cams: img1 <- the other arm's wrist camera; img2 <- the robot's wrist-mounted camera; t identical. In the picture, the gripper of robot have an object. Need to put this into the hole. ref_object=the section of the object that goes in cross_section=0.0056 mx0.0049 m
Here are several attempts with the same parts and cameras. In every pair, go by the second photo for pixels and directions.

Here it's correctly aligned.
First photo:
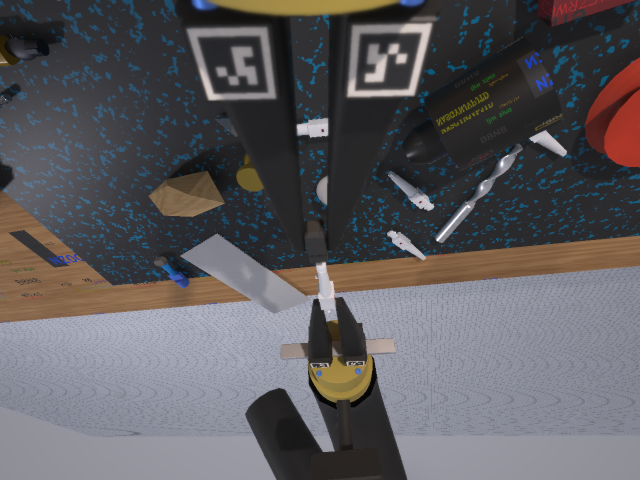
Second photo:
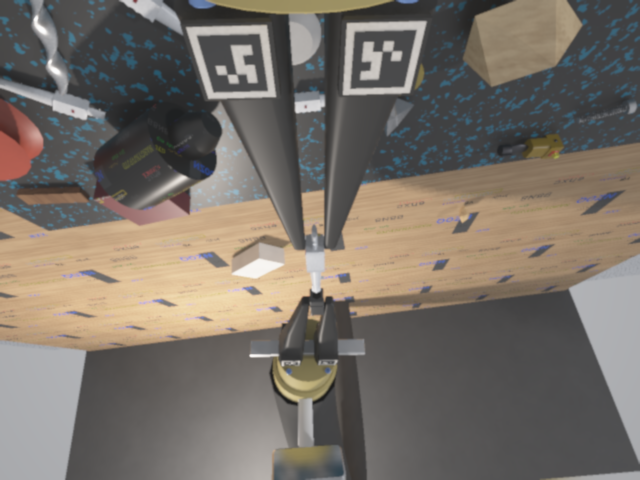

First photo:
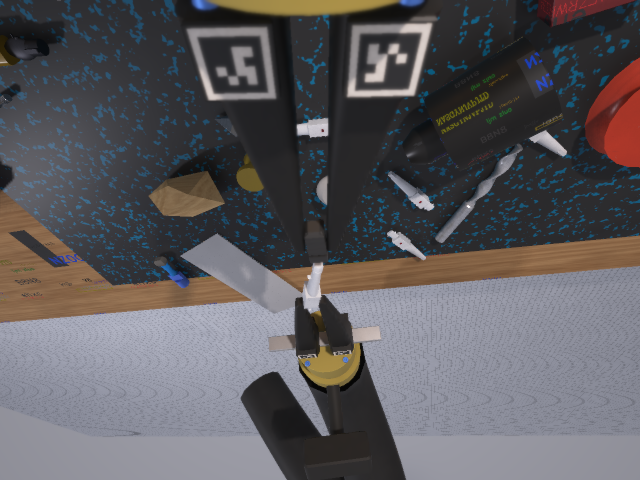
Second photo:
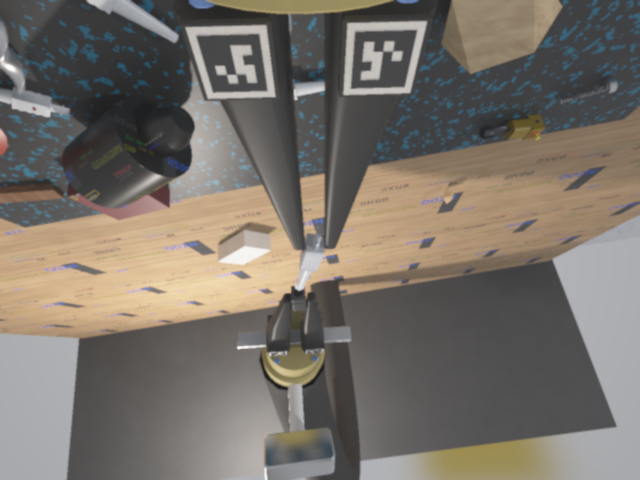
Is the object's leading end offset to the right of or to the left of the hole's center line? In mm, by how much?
1.2 mm right
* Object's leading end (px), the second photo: (299, 286)
